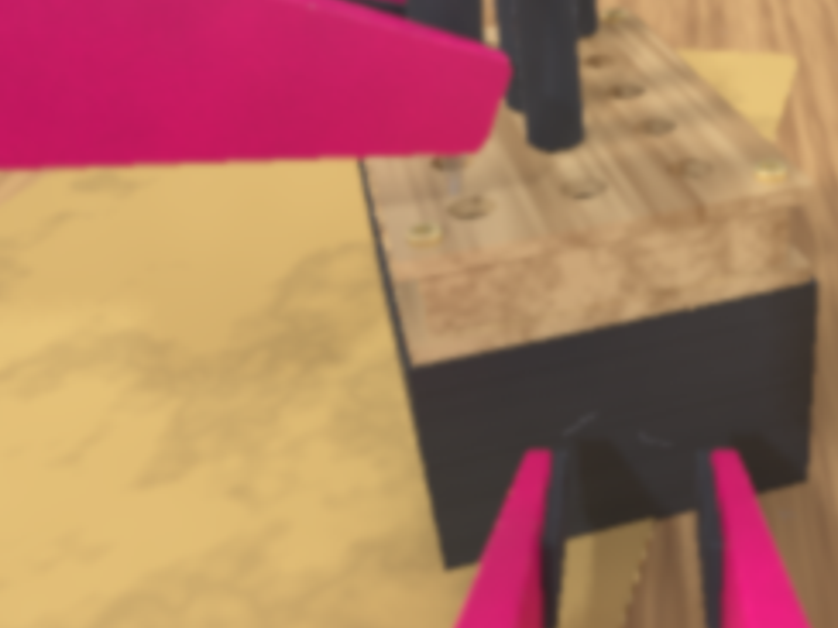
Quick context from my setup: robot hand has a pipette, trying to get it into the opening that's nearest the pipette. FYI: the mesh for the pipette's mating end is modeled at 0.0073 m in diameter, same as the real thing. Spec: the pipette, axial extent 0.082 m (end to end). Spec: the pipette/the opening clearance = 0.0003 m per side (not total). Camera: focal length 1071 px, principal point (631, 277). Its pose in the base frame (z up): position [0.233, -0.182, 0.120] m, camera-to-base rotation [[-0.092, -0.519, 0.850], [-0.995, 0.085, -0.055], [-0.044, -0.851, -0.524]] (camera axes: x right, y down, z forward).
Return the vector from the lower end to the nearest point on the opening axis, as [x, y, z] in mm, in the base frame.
[3.6, -1.9, 0.0]
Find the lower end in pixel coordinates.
(455, 193)
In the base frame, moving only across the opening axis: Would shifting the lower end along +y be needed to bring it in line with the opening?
No
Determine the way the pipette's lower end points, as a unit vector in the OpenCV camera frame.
[-0.06, 0.80, 0.60]
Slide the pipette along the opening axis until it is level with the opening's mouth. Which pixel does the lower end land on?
(458, 219)
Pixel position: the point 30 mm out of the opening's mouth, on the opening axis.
(446, 26)
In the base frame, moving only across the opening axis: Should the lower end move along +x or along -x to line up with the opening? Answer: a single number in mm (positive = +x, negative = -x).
3.6
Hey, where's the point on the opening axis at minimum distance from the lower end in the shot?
(467, 181)
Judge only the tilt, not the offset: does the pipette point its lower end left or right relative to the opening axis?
Left
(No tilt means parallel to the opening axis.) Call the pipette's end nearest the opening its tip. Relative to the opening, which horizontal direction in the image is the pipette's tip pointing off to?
Left
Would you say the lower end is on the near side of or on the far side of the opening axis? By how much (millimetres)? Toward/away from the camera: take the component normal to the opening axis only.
Near side, 3.4 mm
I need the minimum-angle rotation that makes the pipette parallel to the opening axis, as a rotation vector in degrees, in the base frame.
[-5, 5, 0]
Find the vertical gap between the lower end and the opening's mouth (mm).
4.7 mm
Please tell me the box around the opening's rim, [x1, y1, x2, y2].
[446, 196, 496, 219]
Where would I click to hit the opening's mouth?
(471, 207)
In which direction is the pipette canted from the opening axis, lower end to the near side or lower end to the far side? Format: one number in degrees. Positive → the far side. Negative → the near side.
6
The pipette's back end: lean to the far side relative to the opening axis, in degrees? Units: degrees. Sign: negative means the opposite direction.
-6
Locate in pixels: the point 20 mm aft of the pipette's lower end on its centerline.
(449, 75)
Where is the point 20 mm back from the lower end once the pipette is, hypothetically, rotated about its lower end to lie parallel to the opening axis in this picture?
(437, 70)
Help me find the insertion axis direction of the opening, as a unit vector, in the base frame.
[0.00, 0.00, -1.00]
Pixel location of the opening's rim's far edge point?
(469, 196)
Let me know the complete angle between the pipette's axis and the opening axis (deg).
8°
